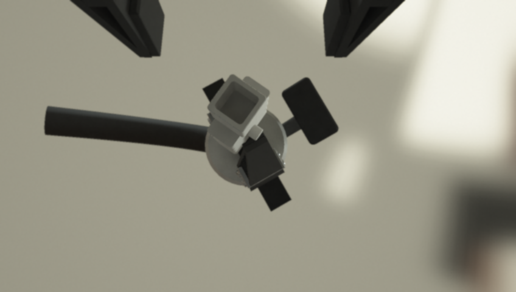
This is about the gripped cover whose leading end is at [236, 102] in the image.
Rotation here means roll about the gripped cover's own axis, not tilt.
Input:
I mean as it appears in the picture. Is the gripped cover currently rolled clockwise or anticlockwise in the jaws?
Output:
Anticlockwise
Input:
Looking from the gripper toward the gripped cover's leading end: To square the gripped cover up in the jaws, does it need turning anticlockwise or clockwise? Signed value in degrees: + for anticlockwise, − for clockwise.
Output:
26
